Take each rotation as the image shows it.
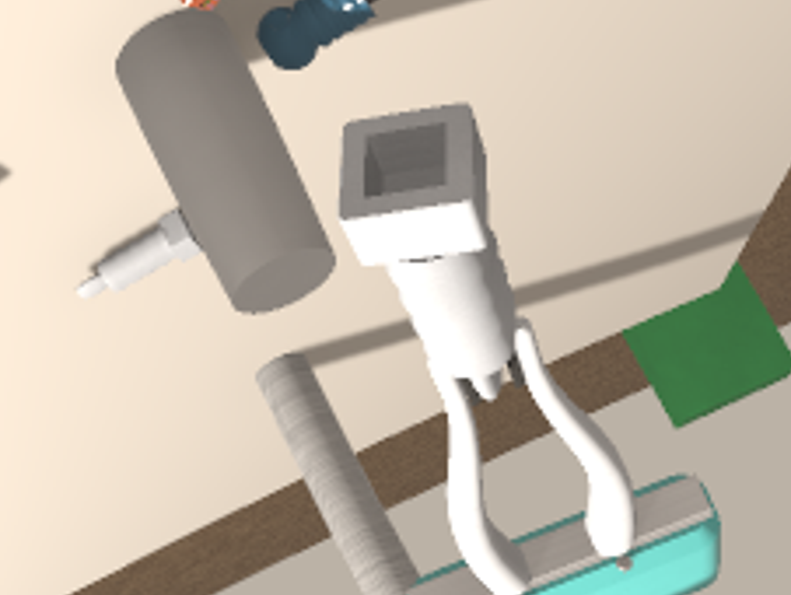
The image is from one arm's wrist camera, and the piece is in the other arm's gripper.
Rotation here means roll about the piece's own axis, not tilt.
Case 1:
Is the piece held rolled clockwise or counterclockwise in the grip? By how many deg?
18° clockwise
